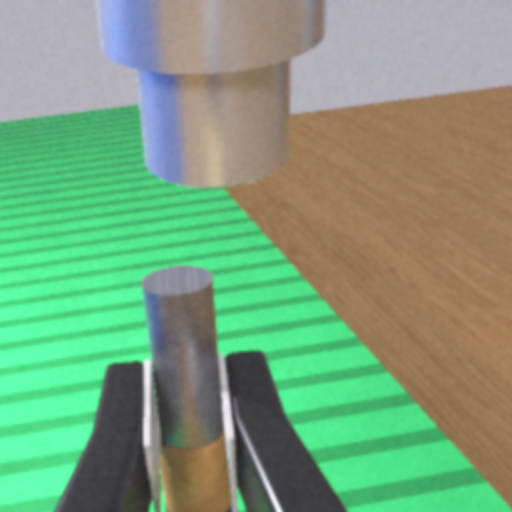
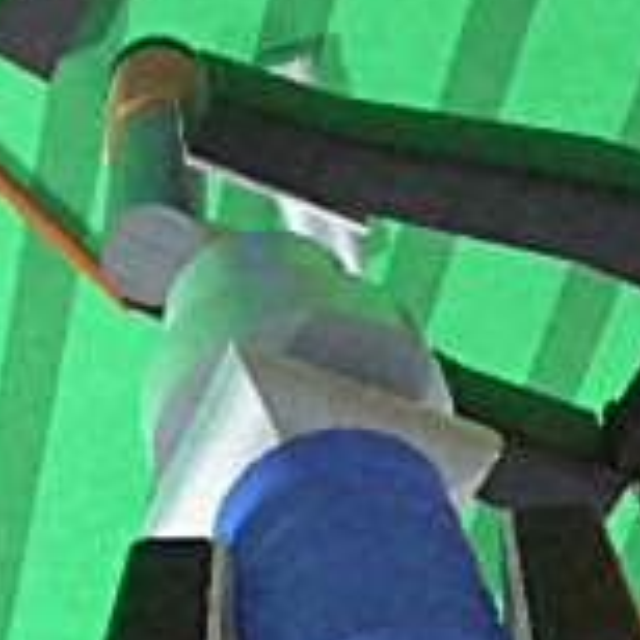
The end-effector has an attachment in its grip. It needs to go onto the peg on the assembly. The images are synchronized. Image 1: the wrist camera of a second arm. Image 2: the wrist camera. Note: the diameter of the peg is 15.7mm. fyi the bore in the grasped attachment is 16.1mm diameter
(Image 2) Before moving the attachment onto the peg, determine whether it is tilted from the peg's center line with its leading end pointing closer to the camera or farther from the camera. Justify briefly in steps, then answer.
If it were straight, the attachment would be seen about 27° from end-on
It's seen about 30° from end-on
Its tail end leans 30 - 27 = 3° farther from the camera, so its leading end points closer to the camera
So: closer
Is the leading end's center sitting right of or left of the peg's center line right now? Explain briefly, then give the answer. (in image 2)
Leading end at (262, 320), peg at (154, 256)
Gap along the axis ≈ 28.5 mm
Pushed straight on, it lands at (256, 229)
Its miss has a component of 102.0 px right
Scale that way ≈ 6.86 px/mm
Offset = 102.0 / 6.86 = 14.9 mm
So: right
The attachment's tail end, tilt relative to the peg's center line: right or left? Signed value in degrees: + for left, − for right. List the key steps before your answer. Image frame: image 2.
Leading end at (262, 320)
50 mm back along its center line: (334, 537)
If it were straight, that would be at (277, 527)
The difference has a component of 58.1 px right
At about 8.86 px/mm, that's 58.1 / 8.86 = 6.6 mm
Its tail end leans asin(6.6 / 50) = 8° that way, so its leading end points left
So: -8
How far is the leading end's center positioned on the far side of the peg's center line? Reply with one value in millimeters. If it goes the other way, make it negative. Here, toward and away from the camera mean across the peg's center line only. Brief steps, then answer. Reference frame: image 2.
Image 2: leading end at (262, 320), peg at (154, 256)
Image 1: leading end at (216, 156), peg at (177, 279)
Let g be the gap along the axis, d the offset away from image 2's camera, and s the offset to the right in image 2
s ≈ 14.9 mm
In image 2 it looks 7.3 mm out along the axis: 0.42 g + 0.9 d - 0.06 s = 7.3
In image 1 it looks 21.4 mm out along the axis: 0.92 g - 0.15 d - 0.37 s = 21.4
Solving: g = 28.6 mm, d = -4.2 mm
So: -4.2
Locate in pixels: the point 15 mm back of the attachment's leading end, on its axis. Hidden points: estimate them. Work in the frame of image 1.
(213, 70)
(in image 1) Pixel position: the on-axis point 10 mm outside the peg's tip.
(172, 235)
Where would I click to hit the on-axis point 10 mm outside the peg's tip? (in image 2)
(153, 286)
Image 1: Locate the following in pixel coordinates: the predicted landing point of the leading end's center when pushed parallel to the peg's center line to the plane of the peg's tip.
(225, 298)
